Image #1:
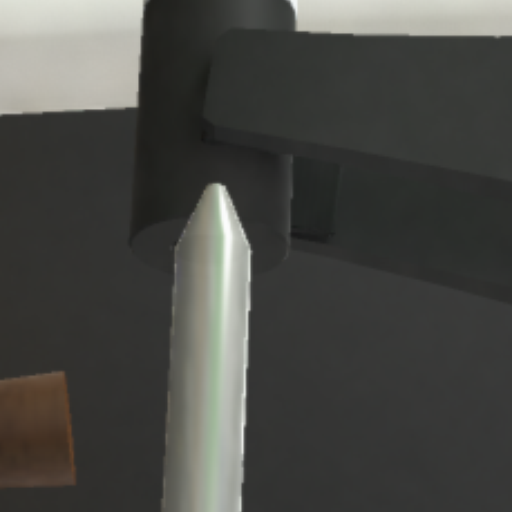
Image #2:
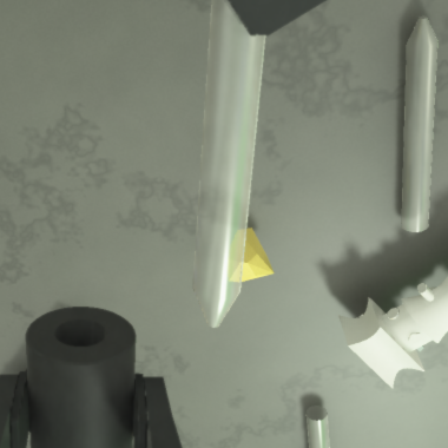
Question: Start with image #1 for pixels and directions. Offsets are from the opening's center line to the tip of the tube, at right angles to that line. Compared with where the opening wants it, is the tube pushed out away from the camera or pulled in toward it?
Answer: Pulled in
